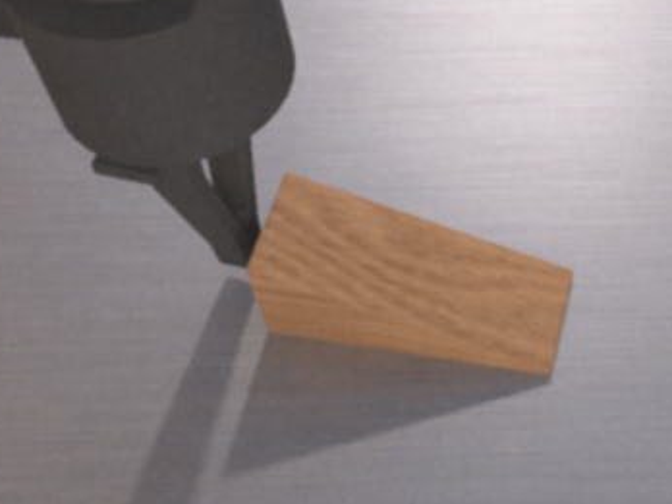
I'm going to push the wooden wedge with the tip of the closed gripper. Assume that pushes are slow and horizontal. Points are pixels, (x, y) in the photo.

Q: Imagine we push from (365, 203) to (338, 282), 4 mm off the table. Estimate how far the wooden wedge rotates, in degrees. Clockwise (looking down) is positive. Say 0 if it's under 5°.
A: -28

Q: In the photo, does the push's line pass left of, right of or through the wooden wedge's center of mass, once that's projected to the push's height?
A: Left of it

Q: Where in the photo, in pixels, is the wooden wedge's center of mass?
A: (377, 276)

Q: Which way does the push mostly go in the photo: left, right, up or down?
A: down
